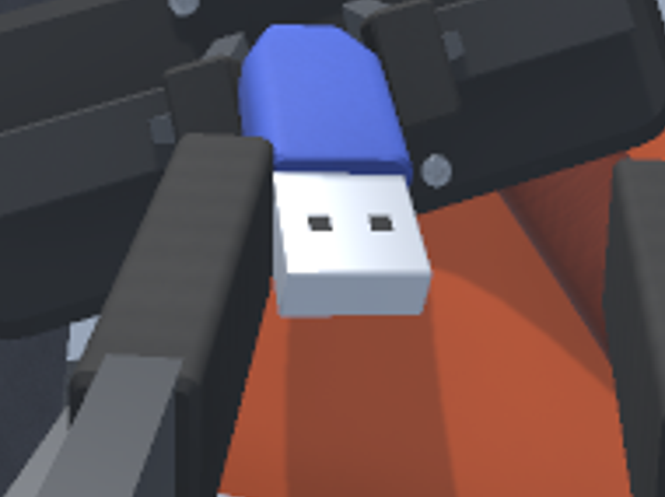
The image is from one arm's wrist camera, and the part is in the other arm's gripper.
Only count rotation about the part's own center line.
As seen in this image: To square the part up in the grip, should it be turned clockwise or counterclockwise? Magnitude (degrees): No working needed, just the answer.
Counterclockwise, 21°
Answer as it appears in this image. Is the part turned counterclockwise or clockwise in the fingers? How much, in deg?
Clockwise, 21°
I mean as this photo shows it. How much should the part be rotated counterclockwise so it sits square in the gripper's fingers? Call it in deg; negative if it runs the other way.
21
